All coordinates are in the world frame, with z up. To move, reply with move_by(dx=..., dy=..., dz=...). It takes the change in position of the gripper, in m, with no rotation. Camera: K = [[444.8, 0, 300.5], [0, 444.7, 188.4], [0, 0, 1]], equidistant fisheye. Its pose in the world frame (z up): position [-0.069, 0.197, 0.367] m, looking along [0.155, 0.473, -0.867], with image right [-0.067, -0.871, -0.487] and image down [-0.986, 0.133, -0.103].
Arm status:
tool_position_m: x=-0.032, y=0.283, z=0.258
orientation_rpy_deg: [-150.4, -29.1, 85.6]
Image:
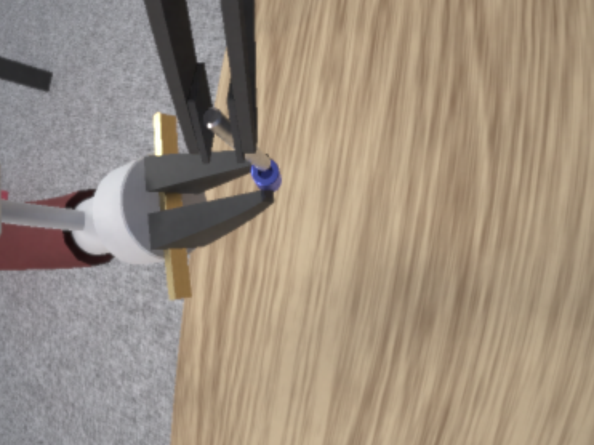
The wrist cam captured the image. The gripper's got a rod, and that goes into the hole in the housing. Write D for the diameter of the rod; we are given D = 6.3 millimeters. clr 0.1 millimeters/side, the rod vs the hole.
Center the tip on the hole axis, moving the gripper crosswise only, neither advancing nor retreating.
move_by(dx=-0.002, dy=0.000, dz=0.000)
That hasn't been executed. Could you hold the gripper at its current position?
move_by(dx=0.000, dy=0.000, dz=0.000)
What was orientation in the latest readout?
[-150.4, -29.1, 85.6]
